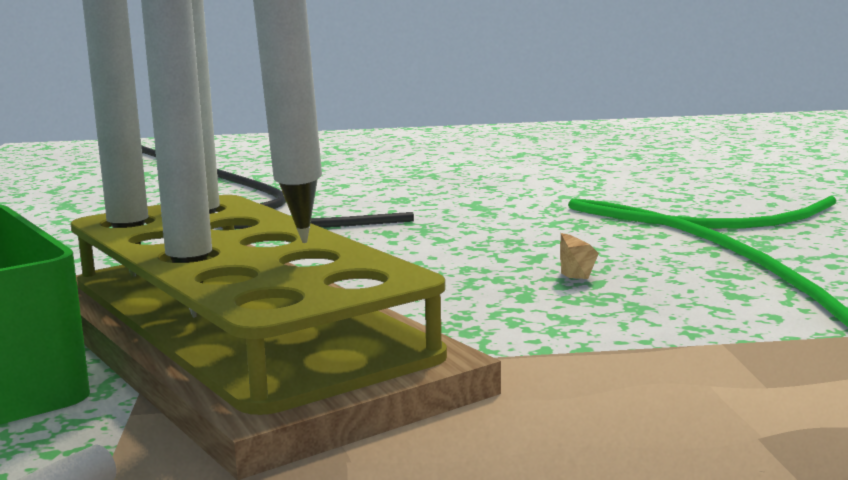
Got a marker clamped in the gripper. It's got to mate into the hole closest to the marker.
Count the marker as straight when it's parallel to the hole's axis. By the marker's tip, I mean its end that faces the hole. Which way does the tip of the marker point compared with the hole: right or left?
Right
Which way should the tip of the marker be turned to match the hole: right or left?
Left
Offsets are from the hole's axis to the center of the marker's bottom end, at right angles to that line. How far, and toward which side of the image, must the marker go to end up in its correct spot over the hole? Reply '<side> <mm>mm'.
right 1.1mm
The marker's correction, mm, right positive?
1.1 mm
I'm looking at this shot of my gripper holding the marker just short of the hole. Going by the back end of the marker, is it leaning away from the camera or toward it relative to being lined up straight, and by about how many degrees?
Toward the camera, 9°
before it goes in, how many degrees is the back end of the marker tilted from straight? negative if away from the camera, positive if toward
+9°
